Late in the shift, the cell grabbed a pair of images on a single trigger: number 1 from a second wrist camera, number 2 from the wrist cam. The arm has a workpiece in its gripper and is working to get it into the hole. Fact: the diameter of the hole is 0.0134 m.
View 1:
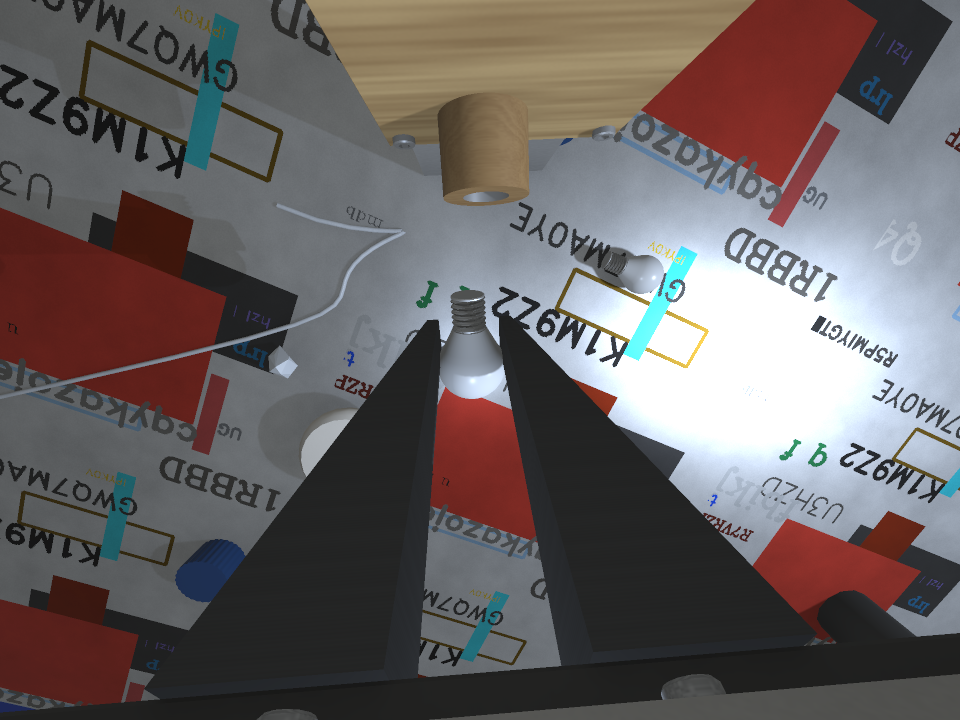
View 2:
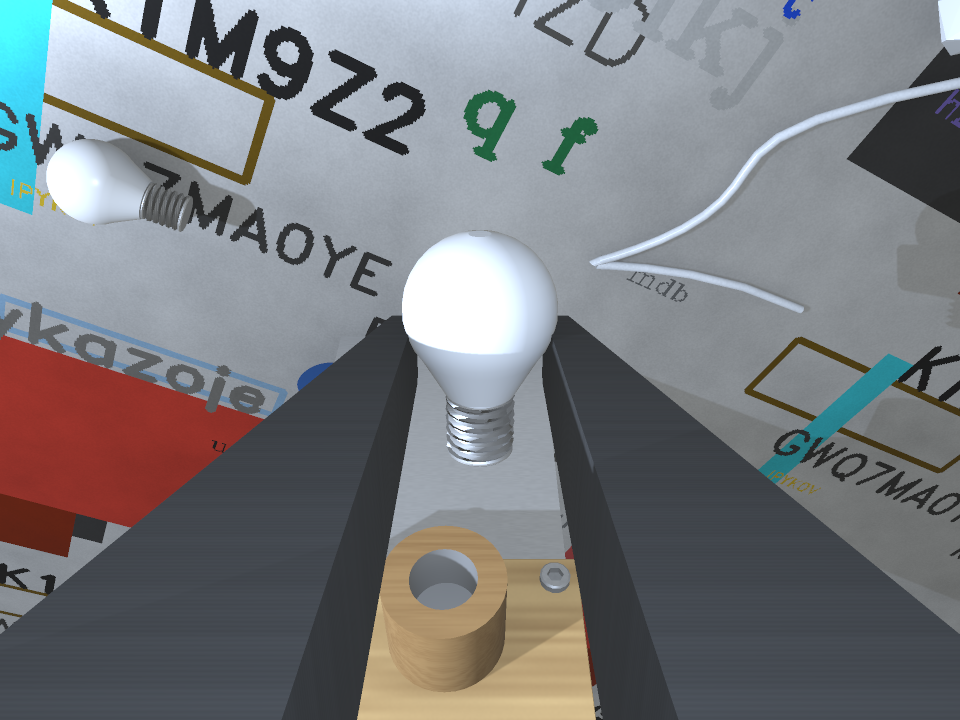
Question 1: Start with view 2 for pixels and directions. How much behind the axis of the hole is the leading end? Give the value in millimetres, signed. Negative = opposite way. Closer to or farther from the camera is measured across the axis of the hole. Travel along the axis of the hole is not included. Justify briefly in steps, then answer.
View 2: leading end at [480, 448], hole at [443, 578]
View 1: leading end at [467, 294], hole at [486, 197]
Let g be the gap along the axis, d the offset away from view 2's camera, and s the offset to the right in view 2
s ≈ 7.5 mm
In view 2 it looks 21.4 mm out along the axis: 0.55 g + 0.84 d - 0.04 s = 21.4
In view 1 it looks 28.9 mm out along the axis: 0.98 g + 0.2 d = 28.9
Solving: g = 28.0 mm, d = 7.5 mm
Final answer: 7.5
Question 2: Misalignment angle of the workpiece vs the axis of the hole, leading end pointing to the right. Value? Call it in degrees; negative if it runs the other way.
-1
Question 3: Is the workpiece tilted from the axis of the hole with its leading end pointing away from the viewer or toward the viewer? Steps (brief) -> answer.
Leading end at [480, 448]
30 mm back along its center line: [479, 290]
If it were straight, that would be at [480, 311]
The difference has a component of 25.2 px away from the viewer
At about 3.71 px/mm, that's 25.2 / 3.71 = 6.8 mm
Its rear end leans asin(6.8 / 30) = 13° that way, so its leading end points toward the viewer
Final answer: toward
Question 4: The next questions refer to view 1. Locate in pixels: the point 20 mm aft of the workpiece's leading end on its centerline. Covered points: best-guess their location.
[470, 348]
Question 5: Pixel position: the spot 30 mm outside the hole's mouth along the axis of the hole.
[490, 300]
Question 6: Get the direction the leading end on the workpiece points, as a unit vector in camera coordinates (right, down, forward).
[-0.04, -0.89, -0.46]
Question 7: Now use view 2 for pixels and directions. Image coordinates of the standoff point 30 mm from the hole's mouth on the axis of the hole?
[437, 475]
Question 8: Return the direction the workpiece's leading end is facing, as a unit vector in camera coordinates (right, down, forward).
[0.00, 0.89, 0.45]
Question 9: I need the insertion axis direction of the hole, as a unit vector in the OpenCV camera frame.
[0.00, 0.77, 0.64]
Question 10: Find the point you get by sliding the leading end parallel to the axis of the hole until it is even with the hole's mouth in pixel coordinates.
[480, 543]
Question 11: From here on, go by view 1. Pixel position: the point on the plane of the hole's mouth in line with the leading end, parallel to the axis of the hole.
[462, 204]
